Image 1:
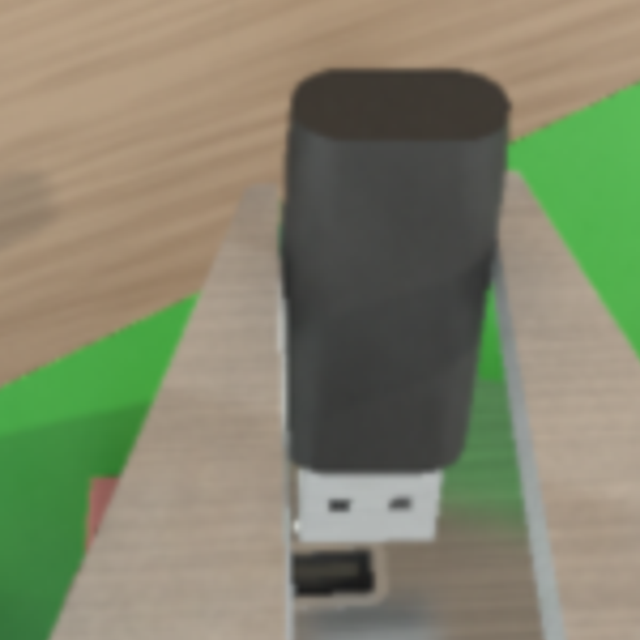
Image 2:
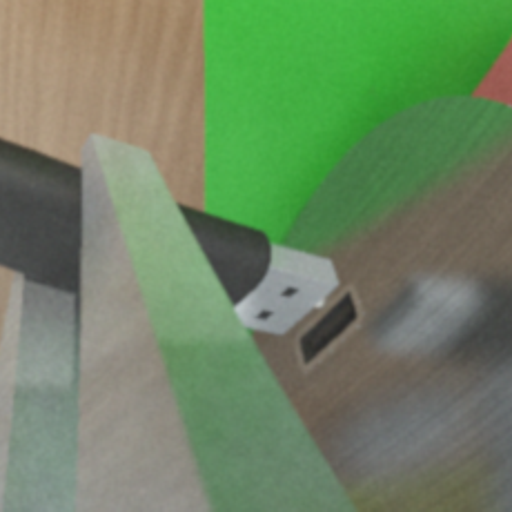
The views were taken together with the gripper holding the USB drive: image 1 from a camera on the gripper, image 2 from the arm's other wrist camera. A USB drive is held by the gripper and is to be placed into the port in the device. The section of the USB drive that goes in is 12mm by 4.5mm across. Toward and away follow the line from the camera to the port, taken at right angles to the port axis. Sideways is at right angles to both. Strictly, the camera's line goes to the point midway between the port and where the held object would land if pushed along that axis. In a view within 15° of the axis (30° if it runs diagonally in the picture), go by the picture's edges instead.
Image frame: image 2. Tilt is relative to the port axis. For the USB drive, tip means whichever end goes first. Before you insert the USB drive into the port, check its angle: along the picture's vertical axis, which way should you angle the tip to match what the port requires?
Up

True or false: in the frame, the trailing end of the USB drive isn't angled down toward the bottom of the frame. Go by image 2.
True

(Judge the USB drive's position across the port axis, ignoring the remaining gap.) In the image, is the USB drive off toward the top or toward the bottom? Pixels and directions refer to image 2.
Top

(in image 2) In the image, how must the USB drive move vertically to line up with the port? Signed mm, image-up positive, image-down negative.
-3.8 mm

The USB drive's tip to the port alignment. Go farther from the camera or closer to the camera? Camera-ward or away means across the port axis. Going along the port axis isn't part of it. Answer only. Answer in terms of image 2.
farther

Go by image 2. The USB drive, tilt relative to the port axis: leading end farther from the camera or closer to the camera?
farther

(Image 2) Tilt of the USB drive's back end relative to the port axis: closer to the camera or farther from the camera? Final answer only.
closer
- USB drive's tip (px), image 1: (365, 521)
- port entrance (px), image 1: (307, 574)
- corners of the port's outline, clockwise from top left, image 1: (240, 555), (372, 548), (375, 594), (240, 601)
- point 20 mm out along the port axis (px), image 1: (296, 438)
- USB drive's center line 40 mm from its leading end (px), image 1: (392, 201)
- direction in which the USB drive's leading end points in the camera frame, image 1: [-0.04, 0.74, 0.68]
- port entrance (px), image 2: (327, 329)
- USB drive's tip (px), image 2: (306, 298)
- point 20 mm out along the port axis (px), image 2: (206, 306)
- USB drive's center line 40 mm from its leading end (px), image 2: (31, 215)
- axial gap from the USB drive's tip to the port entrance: 7.8 mm
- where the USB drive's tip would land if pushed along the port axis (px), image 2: (351, 306)
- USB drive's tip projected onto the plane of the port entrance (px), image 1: (367, 571)

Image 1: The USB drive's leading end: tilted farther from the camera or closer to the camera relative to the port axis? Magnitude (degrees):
farther, 1°
